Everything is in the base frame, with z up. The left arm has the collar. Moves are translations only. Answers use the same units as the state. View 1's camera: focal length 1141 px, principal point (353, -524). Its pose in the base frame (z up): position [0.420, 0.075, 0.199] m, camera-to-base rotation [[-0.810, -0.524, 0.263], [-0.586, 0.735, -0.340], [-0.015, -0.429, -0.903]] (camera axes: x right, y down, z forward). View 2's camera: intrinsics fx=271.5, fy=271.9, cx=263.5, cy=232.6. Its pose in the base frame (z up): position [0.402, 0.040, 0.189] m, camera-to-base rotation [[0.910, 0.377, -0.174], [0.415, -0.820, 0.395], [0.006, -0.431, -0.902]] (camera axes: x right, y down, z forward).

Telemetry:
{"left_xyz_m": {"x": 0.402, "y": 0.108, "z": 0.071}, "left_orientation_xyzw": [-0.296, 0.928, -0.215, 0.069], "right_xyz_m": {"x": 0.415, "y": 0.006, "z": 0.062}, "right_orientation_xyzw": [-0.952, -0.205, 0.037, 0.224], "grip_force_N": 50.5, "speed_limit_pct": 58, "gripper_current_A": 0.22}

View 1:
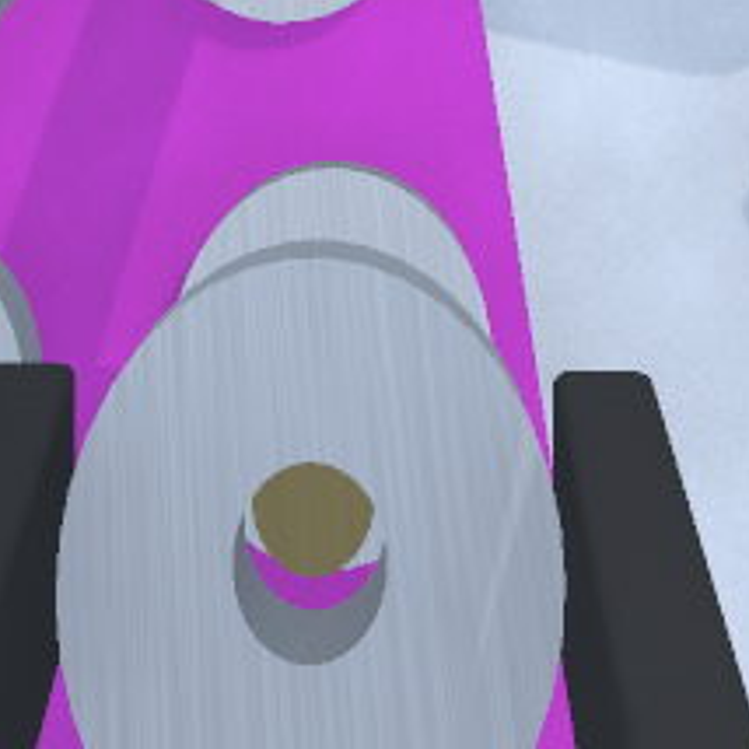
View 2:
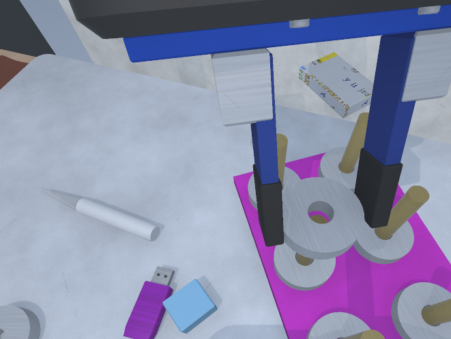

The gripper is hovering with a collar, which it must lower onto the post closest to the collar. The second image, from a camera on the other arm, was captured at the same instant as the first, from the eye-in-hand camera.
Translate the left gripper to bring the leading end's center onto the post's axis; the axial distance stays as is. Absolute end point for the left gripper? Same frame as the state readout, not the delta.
{"x": 0.403, "y": 0.107, "z": 0.071}

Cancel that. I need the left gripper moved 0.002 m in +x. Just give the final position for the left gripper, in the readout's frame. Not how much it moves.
{"x": 0.404, "y": 0.108, "z": 0.071}
